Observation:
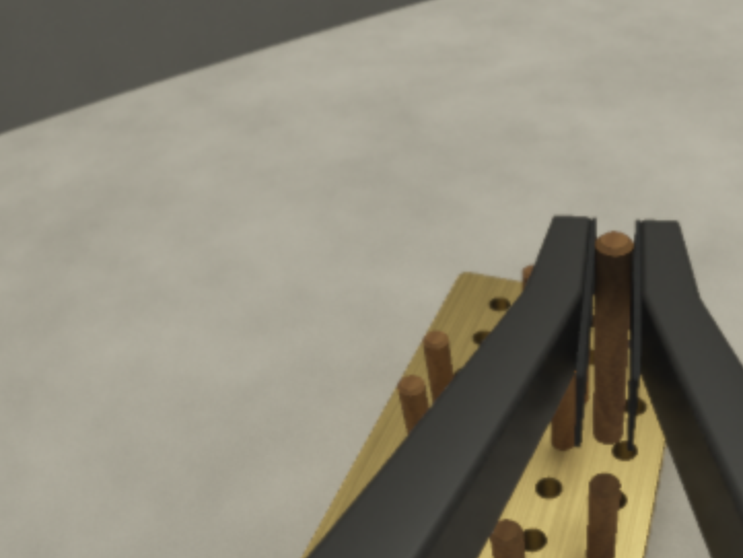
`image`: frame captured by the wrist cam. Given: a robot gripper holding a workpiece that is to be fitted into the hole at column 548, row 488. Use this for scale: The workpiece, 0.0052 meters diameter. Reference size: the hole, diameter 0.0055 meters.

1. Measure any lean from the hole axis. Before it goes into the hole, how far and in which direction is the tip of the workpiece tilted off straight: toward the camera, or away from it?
2° away from the camera
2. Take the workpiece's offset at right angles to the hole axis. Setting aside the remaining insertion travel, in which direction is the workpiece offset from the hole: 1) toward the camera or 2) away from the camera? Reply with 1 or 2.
1
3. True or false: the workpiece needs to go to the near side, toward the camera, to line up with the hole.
False
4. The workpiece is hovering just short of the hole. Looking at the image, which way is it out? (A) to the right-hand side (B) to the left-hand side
A
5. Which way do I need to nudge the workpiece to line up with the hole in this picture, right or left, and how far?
Left, 10.6 mm
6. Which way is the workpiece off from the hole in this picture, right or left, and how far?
Right, 10.6 mm
